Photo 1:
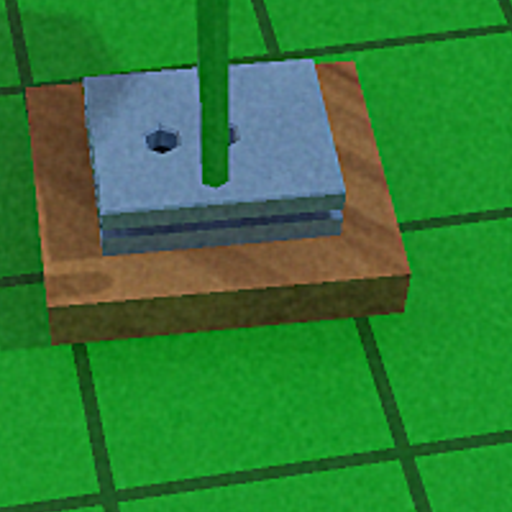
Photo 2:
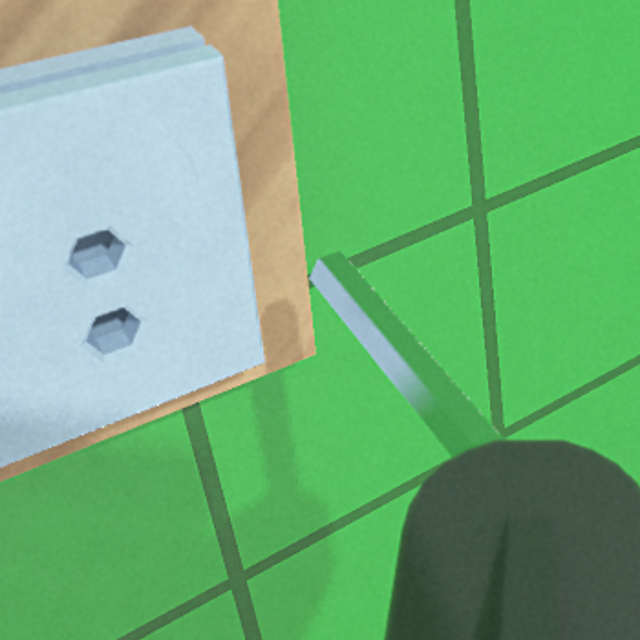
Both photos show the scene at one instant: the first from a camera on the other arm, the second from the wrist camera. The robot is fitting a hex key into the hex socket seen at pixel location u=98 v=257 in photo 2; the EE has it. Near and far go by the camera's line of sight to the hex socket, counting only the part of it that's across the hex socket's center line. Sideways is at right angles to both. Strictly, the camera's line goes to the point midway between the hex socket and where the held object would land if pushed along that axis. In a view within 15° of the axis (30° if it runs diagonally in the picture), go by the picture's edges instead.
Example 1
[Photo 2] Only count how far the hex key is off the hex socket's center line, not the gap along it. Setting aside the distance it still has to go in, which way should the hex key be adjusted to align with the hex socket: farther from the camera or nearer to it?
Nearer
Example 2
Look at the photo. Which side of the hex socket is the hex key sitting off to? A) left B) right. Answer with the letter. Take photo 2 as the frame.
B
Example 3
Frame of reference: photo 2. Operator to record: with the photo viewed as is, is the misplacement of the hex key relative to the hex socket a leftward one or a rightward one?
Rightward
